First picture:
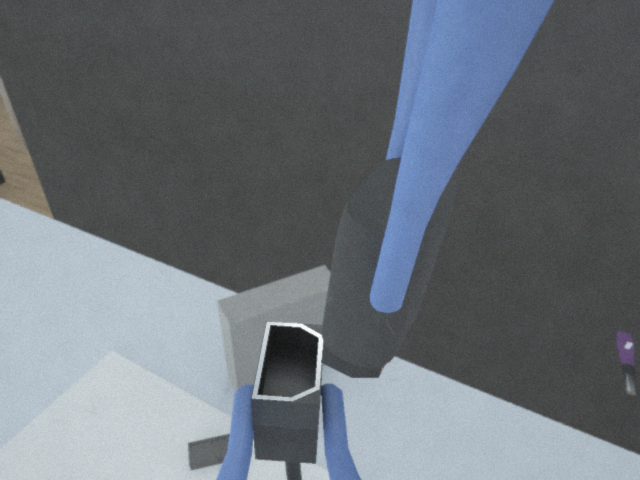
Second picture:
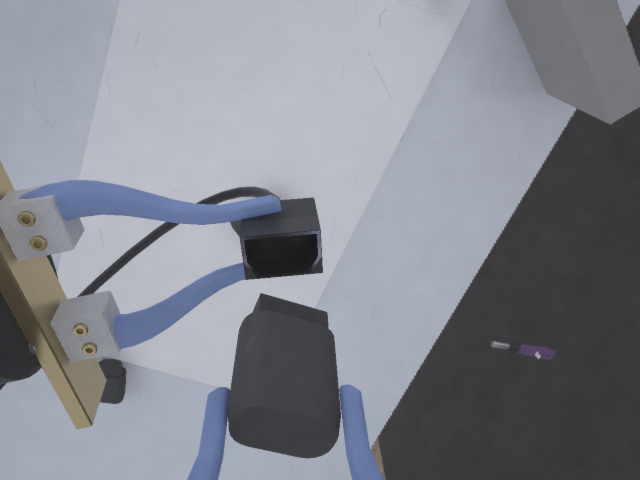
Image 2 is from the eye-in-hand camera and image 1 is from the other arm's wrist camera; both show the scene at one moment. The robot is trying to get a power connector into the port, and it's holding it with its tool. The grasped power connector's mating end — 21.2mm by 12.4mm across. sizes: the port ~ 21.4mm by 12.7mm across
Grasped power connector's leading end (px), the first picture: [366, 342]
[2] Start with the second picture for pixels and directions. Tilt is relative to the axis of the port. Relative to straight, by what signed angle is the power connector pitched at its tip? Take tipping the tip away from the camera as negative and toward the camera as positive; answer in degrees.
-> +4°
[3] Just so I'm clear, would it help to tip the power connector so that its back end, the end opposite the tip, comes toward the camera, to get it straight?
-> Yes
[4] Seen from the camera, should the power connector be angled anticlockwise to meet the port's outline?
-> Yes
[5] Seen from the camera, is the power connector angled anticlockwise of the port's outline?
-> No
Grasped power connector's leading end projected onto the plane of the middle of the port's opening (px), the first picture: [363, 364]
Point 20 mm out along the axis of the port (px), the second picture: [284, 292]
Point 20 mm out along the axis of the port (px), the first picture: [290, 296]
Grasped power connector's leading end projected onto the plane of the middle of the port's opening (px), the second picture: [286, 302]
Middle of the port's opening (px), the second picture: [282, 255]
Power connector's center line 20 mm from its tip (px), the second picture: [286, 366]
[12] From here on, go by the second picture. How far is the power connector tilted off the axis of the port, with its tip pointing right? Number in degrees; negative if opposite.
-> 3
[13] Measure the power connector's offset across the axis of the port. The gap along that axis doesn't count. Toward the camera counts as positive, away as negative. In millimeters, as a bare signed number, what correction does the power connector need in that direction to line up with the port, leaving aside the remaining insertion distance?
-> 17
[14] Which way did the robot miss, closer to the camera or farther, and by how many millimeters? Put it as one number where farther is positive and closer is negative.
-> +17 mm
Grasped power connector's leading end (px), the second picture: [287, 316]
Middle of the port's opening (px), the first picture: [290, 359]
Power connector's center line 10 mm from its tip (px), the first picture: [373, 313]
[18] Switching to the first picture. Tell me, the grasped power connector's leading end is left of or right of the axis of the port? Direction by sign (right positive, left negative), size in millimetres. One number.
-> 17
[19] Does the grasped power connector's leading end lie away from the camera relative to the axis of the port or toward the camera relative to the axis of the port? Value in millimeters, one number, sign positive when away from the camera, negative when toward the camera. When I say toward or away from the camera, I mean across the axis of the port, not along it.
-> 0
